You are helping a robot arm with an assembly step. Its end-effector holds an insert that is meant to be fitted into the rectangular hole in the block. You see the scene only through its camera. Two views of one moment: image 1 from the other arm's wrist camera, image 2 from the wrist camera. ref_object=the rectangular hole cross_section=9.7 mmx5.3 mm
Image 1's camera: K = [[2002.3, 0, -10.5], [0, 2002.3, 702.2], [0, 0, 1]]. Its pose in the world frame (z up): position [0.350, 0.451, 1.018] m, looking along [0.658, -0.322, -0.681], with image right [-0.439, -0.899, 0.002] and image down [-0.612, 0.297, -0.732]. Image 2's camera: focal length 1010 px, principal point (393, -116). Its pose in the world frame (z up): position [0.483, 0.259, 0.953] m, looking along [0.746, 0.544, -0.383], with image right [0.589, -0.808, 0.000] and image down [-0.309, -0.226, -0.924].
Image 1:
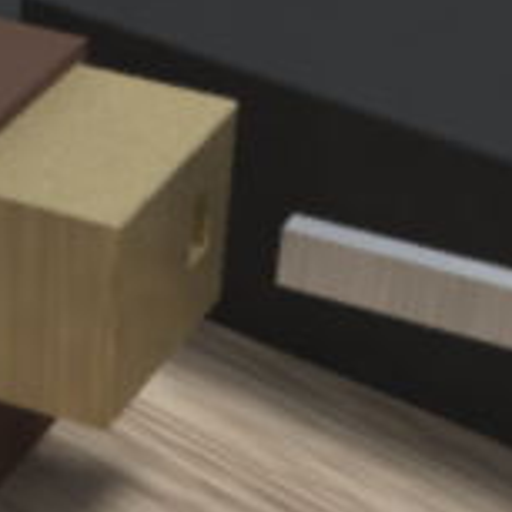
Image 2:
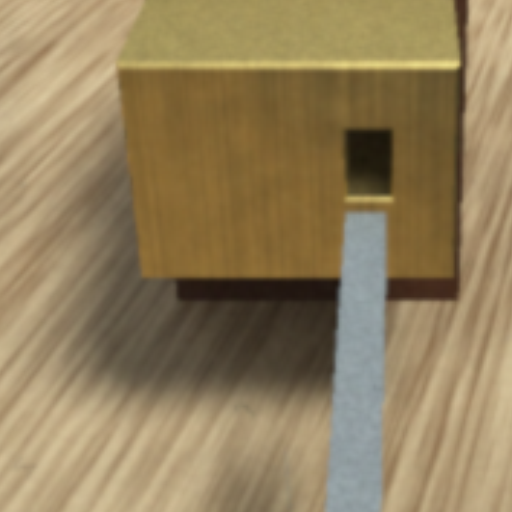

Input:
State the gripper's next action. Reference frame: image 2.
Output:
It's lined up and straight, so slide it straight in.
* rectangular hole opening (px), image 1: (200, 225)
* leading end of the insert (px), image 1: (285, 249)
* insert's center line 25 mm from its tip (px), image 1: (463, 296)
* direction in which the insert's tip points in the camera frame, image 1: [-0.88, -0.33, 0.34]
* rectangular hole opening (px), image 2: (368, 165)
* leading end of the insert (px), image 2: (366, 244)
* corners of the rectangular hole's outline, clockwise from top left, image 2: (345, 130), (391, 130), (391, 198), (346, 198)
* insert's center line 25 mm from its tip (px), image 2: (357, 465)
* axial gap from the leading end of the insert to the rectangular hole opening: 12 mm
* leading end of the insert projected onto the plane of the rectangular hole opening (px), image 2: (368, 167)
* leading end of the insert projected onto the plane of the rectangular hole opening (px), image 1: (200, 227)
